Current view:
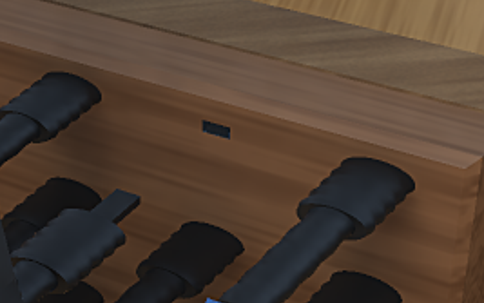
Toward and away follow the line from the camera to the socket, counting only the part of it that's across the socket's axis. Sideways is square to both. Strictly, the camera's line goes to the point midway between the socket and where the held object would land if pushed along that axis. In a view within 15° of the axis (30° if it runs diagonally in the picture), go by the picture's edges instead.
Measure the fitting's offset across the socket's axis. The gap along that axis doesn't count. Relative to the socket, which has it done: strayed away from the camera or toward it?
away
